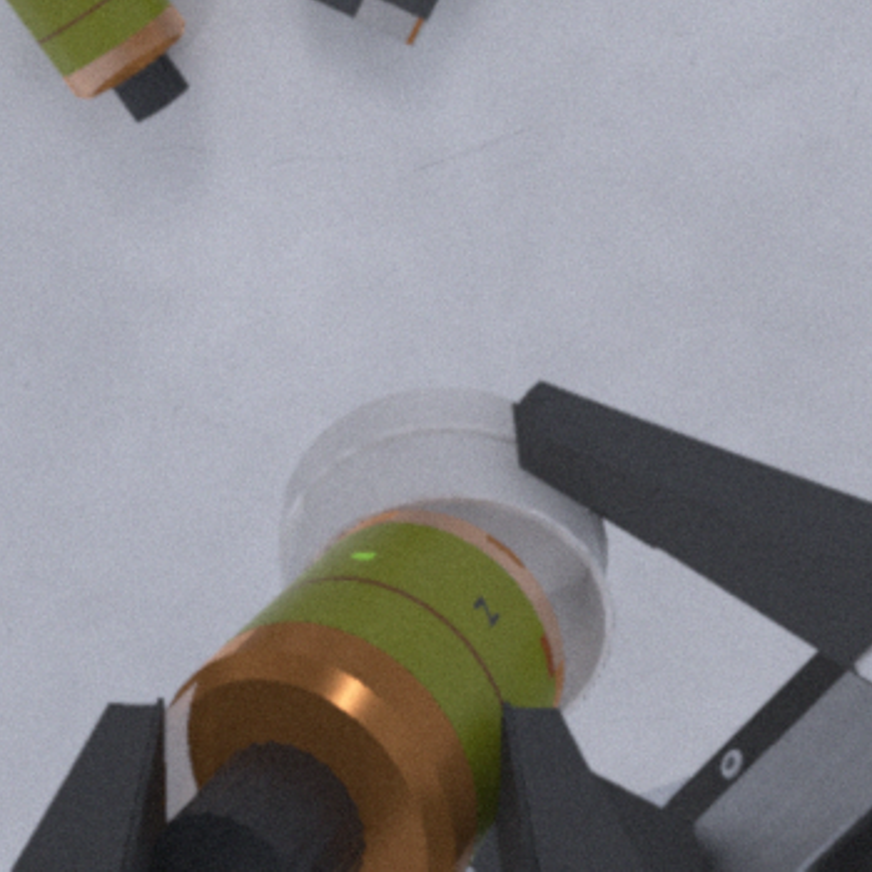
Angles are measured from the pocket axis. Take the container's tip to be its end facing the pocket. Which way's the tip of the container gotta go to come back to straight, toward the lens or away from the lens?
Toward
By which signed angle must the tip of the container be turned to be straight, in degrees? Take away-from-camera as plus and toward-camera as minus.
-15.1°
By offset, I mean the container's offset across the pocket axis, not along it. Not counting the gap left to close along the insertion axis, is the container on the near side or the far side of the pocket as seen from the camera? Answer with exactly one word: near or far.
near
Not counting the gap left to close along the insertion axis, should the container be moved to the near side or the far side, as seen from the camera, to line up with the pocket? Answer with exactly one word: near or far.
far
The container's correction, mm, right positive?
1.2 mm
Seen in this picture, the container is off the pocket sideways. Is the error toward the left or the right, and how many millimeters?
Toward the left, 1.2 mm
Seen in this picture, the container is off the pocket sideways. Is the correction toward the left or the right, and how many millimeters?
Toward the right, 1.2 mm
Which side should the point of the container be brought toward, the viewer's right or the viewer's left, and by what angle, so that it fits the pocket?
The viewer's left, 23.8°
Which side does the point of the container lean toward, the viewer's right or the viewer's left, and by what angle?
The viewer's right, 23.8°
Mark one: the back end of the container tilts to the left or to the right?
left
